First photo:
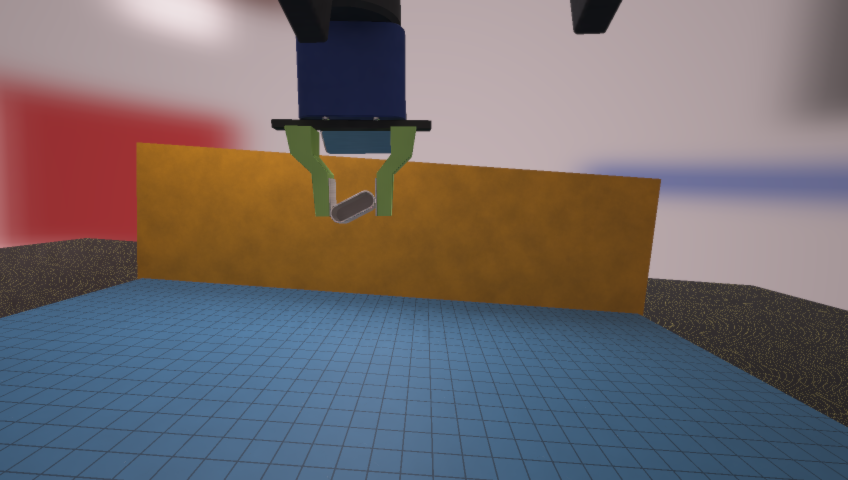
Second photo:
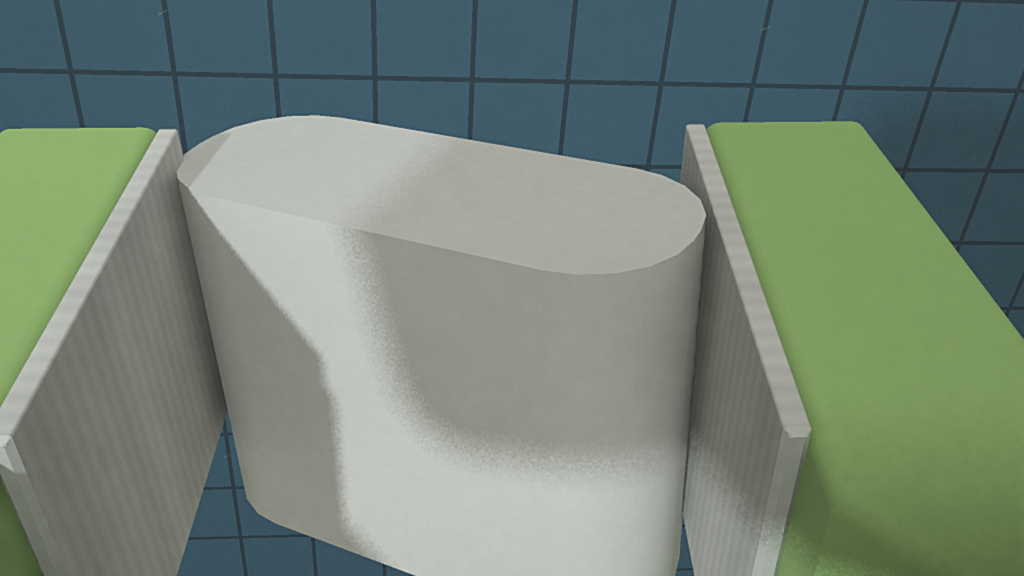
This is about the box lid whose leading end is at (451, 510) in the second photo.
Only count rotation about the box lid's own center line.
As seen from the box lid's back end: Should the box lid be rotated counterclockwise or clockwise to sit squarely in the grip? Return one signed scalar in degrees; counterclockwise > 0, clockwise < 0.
27.1
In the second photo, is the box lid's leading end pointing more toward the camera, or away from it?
Away
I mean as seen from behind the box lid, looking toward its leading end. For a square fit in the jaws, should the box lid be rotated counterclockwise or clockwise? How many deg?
Counterclockwise, 27.1°
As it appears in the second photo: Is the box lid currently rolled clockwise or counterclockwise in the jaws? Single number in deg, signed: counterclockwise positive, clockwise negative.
-27.1
